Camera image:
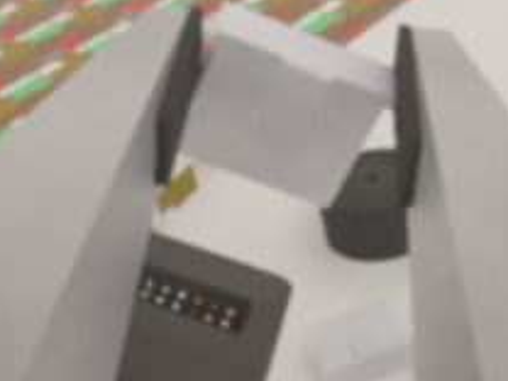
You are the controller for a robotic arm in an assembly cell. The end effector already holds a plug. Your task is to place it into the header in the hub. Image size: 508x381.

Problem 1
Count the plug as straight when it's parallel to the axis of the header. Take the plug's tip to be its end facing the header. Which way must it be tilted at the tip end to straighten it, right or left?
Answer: right
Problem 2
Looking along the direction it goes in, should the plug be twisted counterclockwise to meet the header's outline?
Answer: No.
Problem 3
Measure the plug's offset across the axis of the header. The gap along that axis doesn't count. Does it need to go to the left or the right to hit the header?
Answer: left
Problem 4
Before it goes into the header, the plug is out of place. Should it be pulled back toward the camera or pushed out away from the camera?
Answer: Pulled back
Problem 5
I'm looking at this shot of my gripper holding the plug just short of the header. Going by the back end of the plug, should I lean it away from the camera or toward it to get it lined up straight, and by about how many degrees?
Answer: Away from the camera, 2°
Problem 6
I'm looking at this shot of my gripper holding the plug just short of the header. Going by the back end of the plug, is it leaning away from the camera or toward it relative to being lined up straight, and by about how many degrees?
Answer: Toward the camera, 2°
